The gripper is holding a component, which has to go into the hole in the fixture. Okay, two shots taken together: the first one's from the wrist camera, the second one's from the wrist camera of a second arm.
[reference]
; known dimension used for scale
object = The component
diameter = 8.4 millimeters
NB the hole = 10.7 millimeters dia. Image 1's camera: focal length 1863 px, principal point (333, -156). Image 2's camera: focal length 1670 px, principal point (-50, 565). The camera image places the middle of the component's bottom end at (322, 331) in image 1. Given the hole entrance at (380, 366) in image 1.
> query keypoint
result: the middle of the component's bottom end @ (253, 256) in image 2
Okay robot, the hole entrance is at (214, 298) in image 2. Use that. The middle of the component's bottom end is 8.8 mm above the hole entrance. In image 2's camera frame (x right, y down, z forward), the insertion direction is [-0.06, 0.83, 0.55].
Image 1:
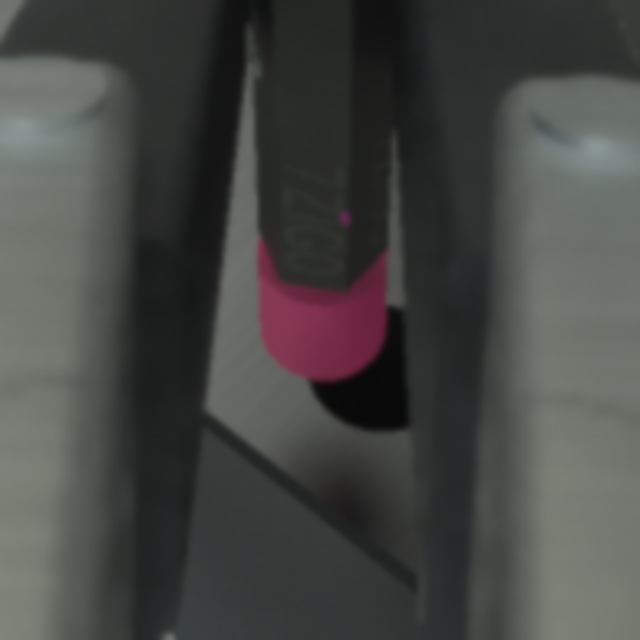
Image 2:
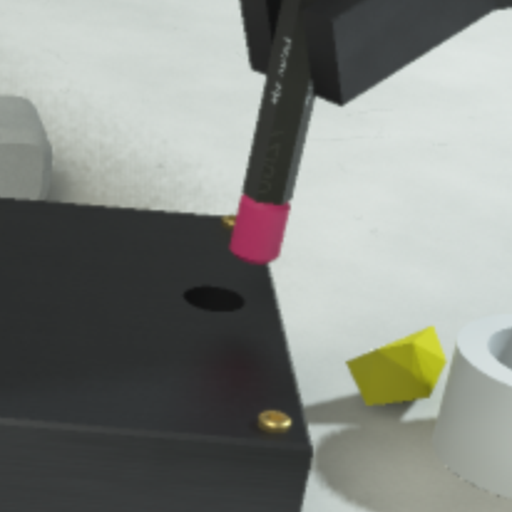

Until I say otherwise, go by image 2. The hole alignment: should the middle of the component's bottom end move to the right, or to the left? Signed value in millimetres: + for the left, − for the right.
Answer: +5.3
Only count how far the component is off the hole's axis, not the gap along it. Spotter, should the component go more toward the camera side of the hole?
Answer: No
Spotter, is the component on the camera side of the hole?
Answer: Yes
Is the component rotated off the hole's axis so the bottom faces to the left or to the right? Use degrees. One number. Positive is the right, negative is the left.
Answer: -3
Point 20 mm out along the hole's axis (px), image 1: (394, 190)
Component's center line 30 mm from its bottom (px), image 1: (323, 39)
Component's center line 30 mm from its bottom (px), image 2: (292, 80)
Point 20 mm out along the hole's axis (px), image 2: (232, 187)
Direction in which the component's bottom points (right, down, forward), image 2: [-0.11, 0.83, 0.54]
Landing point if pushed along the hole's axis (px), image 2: (245, 304)
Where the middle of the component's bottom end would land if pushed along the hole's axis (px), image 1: (319, 404)
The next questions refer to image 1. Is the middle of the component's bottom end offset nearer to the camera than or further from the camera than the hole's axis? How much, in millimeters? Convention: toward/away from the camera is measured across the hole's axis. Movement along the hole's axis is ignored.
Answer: Nearer, 3.4 mm
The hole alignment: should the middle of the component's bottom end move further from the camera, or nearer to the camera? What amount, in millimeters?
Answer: Further, 3.4 mm
